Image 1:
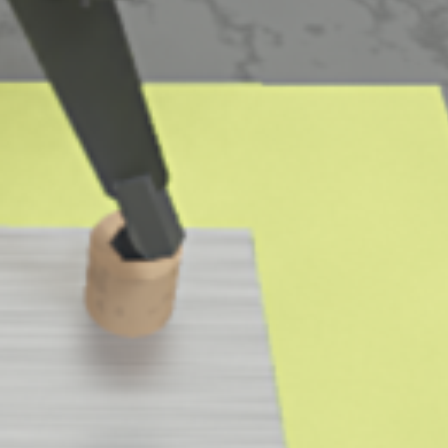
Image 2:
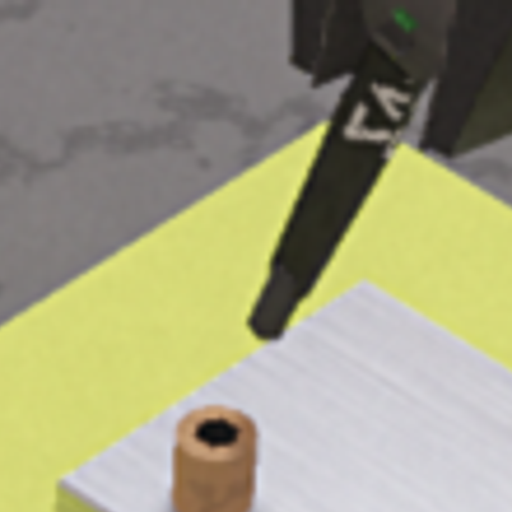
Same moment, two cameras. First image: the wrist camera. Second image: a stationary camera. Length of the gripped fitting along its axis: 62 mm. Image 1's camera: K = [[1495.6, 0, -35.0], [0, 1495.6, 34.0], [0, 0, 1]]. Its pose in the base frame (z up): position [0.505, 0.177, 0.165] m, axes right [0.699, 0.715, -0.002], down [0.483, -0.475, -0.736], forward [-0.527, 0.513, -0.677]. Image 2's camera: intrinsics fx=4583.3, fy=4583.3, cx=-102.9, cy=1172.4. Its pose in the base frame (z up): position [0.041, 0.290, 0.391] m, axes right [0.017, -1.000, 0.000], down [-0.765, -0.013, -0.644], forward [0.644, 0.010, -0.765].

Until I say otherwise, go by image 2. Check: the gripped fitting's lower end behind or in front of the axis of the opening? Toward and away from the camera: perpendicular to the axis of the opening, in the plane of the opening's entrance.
Behind
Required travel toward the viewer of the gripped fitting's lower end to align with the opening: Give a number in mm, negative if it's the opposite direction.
7.0
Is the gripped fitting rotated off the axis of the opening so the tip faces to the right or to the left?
Left
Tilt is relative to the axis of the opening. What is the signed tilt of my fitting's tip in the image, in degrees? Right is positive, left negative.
-15°
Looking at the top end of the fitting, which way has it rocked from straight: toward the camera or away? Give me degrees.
Toward the camera, 13°
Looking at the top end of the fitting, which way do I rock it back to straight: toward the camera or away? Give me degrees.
Away from the camera, 13°
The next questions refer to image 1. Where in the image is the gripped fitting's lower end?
(160, 242)
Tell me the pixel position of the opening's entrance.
(135, 243)
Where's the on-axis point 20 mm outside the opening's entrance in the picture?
(151, 110)
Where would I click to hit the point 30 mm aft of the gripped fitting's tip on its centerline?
(72, 24)
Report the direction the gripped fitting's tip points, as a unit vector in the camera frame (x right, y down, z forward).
[0.33, 0.70, 0.64]
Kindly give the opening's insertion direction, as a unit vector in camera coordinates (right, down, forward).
[0.00, 0.74, 0.68]
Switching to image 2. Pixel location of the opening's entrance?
(216, 433)
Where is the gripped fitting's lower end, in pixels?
(265, 325)
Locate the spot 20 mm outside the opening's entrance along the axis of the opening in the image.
(226, 295)
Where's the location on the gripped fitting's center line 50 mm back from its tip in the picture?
(408, 43)
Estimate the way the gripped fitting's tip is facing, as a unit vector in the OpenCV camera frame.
[-0.23, 0.43, 0.87]
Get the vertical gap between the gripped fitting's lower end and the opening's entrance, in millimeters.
10.3 mm
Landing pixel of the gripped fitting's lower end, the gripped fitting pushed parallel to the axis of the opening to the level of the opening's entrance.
(260, 395)
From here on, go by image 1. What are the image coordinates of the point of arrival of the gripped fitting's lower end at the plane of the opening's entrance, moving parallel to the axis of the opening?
(151, 307)
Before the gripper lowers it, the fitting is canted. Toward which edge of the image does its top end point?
Left
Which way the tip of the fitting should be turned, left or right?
It should be turned to the left.
